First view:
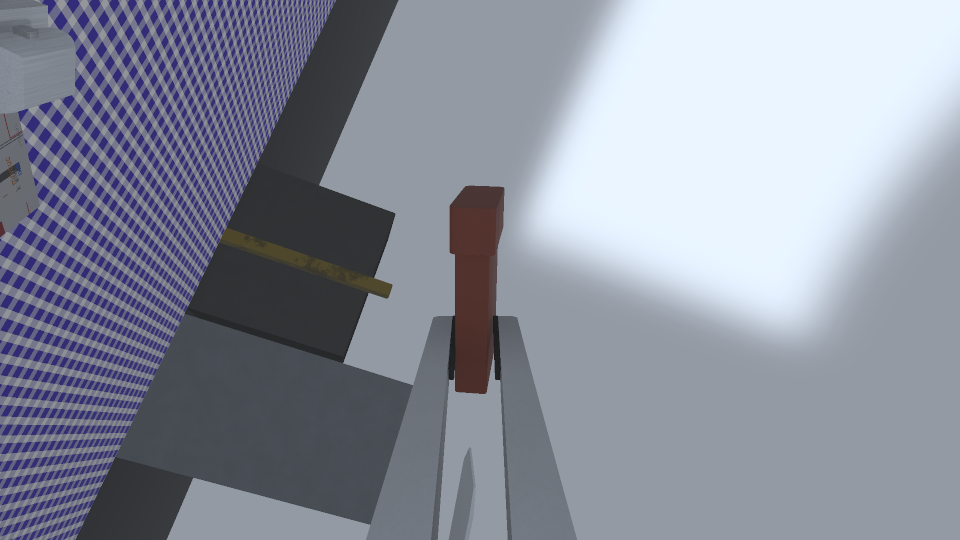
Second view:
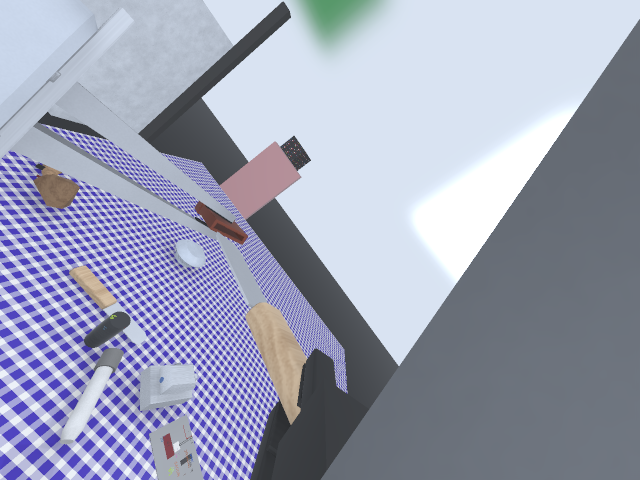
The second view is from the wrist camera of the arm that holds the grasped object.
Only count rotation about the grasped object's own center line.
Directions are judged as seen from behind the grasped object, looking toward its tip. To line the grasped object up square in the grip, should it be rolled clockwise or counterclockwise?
counterclockwise
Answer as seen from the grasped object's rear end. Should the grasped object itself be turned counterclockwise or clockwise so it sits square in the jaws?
counterclockwise
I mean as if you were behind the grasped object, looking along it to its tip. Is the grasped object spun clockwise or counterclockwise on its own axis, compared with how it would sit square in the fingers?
clockwise
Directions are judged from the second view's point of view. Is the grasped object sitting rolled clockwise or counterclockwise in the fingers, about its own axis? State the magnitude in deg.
clockwise, 12°
